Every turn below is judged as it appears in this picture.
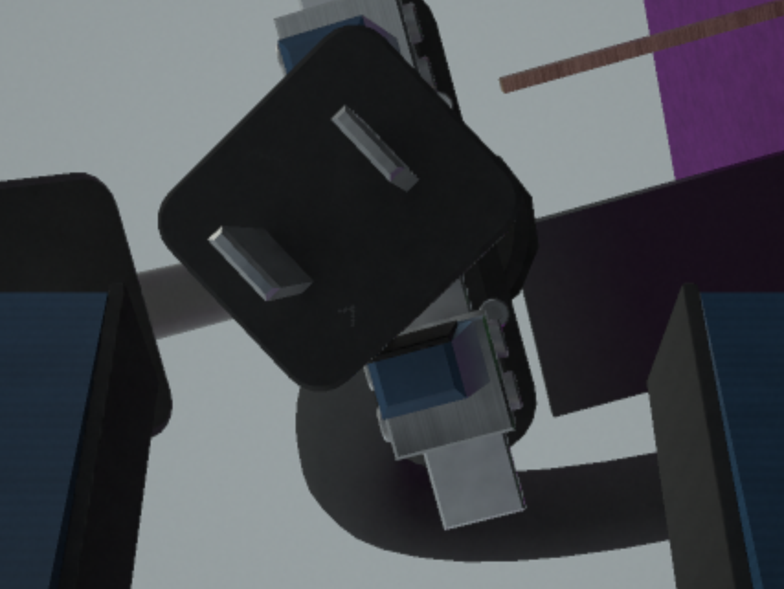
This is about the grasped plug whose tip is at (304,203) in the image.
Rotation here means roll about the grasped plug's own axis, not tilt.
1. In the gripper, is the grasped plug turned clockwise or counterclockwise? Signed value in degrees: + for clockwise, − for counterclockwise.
-28
